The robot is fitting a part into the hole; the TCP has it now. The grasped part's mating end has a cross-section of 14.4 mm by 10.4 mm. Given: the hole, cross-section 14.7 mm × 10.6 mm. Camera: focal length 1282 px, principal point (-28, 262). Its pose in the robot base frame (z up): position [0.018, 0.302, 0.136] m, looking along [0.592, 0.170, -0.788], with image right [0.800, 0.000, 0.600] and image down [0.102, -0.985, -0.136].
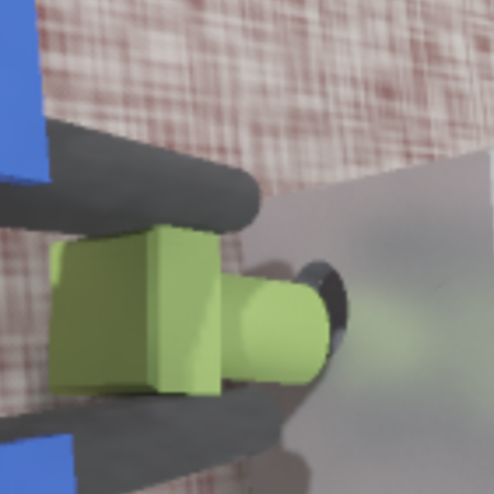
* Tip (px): (301, 334)
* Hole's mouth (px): (317, 310)
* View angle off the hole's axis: 38.5°
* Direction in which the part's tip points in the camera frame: [0.80, 0.10, 0.59]
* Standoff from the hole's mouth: 0.19 cm
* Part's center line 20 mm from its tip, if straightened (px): (205, 324)
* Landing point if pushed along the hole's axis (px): (309, 335)

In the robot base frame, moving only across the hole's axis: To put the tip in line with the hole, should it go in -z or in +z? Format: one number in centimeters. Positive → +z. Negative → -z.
0.17

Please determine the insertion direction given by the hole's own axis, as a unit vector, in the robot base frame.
[1.00, 0.00, 0.00]

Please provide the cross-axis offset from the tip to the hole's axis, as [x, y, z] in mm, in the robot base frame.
[0.0, 3.4, 1.7]

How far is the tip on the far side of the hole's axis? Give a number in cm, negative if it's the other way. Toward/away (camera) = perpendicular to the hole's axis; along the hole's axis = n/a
0.10

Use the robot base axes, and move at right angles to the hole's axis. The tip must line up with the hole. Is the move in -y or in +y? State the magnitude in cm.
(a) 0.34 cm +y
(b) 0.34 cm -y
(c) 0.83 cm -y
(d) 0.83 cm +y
a

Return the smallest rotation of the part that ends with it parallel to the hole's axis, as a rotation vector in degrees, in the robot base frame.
[0, 0, 0]

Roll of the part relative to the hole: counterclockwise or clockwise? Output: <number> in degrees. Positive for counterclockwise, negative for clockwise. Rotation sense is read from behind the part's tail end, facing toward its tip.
-2.1
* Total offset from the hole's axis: 0.38 cm
